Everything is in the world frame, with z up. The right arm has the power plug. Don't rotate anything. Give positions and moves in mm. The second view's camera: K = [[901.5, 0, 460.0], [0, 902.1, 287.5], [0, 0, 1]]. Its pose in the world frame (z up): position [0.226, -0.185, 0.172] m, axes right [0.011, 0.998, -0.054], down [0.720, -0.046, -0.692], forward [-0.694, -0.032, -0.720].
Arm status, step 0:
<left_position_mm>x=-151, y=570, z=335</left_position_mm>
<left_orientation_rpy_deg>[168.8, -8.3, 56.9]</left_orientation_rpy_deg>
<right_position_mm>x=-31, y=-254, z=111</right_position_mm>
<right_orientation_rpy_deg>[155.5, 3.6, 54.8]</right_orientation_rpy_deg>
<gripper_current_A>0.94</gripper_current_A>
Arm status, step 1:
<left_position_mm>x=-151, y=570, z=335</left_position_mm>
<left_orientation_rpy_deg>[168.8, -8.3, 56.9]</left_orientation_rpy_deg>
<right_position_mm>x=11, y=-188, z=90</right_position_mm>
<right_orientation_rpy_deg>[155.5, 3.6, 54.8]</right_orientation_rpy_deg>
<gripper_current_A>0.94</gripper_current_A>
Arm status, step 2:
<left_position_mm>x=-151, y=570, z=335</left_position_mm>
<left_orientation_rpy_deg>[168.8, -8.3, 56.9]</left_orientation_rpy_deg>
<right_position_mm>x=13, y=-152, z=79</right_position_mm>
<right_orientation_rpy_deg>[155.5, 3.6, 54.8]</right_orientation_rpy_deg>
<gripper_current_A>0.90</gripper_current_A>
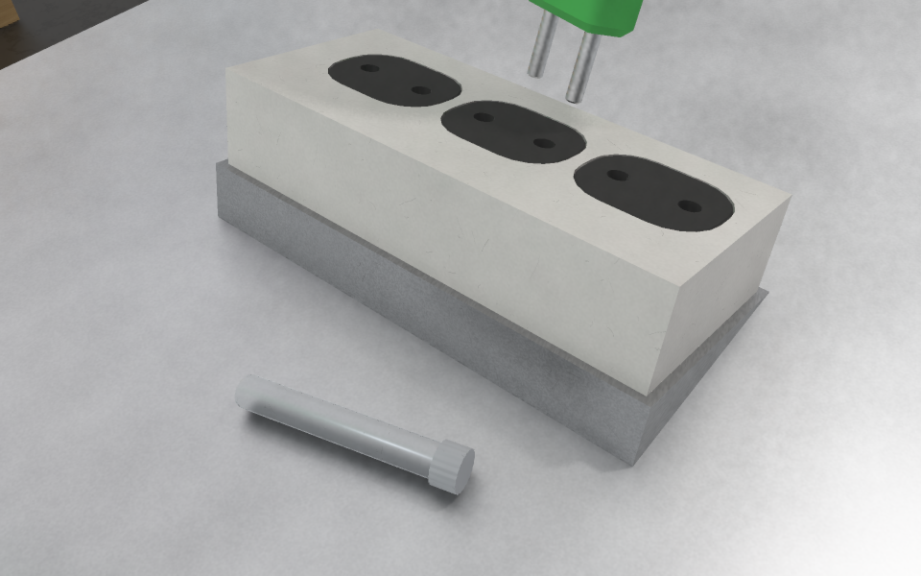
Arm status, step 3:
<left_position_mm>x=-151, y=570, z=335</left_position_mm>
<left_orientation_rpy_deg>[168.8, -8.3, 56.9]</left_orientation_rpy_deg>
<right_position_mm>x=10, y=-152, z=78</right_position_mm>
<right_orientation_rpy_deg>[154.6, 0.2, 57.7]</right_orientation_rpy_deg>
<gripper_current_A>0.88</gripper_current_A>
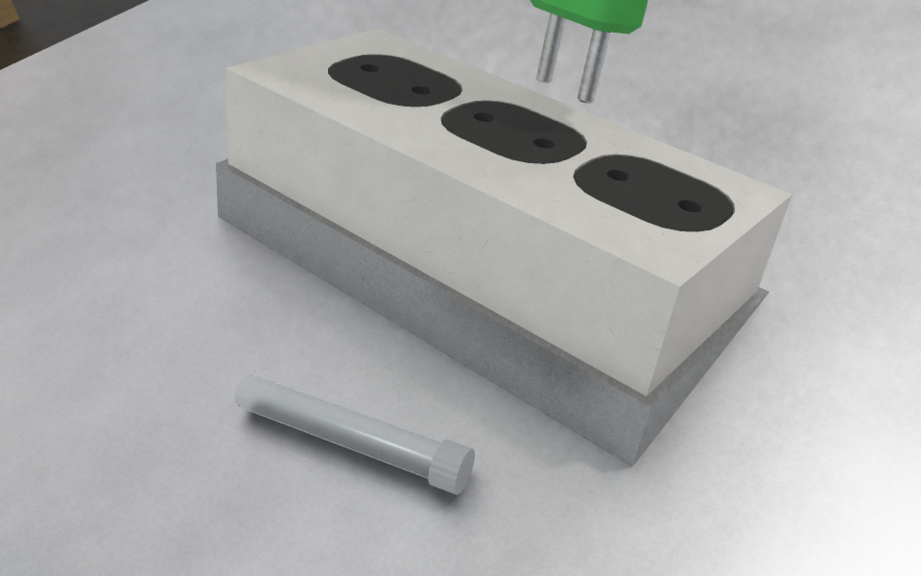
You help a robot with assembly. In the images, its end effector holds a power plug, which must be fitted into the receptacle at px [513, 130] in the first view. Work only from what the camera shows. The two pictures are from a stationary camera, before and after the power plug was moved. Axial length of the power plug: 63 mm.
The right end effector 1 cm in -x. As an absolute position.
x=0, y=-152, z=78
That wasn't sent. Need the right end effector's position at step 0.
x=-31, y=-254, z=111
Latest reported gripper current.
0.88 A
